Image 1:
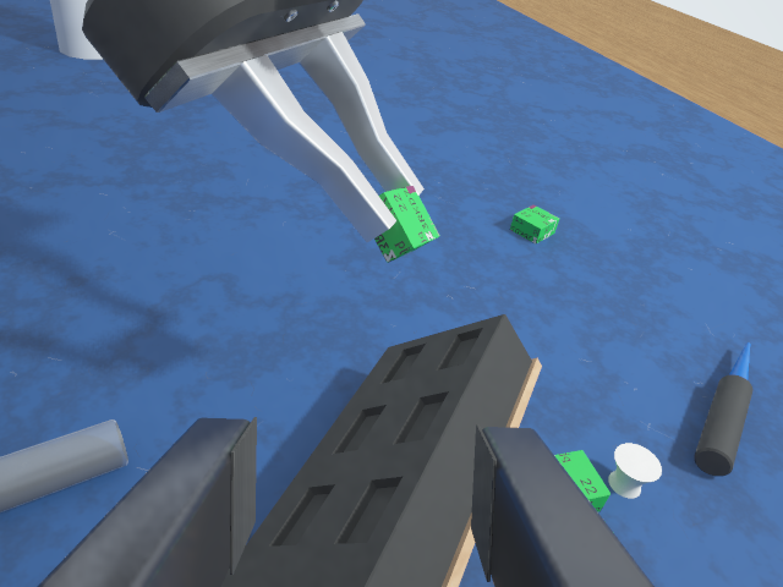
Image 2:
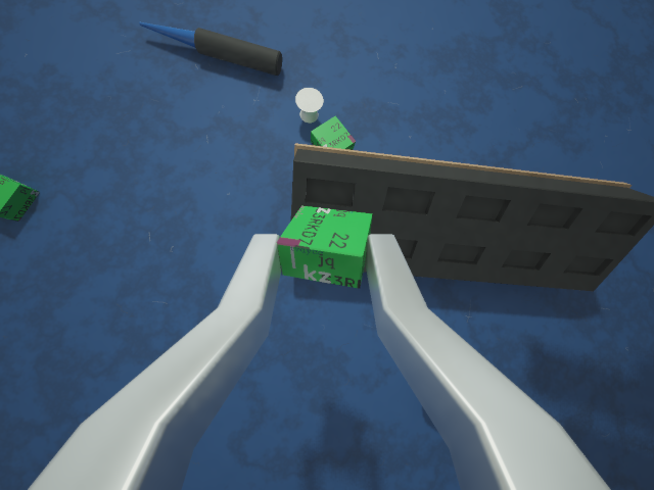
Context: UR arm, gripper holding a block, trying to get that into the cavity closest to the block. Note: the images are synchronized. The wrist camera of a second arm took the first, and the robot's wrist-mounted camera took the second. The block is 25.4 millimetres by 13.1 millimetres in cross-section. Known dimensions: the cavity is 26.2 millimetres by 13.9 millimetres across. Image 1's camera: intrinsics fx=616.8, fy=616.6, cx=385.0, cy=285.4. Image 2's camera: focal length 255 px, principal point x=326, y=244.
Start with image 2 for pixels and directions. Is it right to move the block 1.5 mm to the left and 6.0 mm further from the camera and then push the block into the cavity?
No. Swing the block's rear end 15 degrees to the right and 3 degrees nearer to the camera, pivoting on its leading end. Turn it 7 degrees clockwise, as seen from its rear end. Then make that move, and guide it straight in.
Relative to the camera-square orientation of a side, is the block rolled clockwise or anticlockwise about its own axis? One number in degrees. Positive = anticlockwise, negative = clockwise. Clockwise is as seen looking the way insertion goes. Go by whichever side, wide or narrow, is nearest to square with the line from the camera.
18
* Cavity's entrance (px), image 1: x=460, y=348
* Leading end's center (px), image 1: x=414, y=249
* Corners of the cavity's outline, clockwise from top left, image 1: x=456, y=334, x=483, y=327, x=463, y=363, x=435, y=370
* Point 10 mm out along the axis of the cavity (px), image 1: x=448, y=329
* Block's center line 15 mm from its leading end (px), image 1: x=396, y=215
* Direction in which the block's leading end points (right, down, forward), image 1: [0.47, 0.88, 0.00]
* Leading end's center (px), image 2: x=336, y=224
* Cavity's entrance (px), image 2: x=330, y=193
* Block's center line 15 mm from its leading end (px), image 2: x=325, y=249
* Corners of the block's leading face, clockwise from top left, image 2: x=302, y=205, x=372, y=213, x=369, y=243, x=304, y=234
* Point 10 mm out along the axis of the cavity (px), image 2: x=330, y=200
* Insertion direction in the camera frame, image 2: [-0.01, -0.54, 0.84]
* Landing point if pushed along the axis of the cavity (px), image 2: x=332, y=182
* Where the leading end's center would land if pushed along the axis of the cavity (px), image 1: x=472, y=345
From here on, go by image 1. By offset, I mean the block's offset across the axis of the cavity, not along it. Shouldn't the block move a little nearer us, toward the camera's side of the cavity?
No
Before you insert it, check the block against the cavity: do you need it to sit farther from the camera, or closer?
Farther
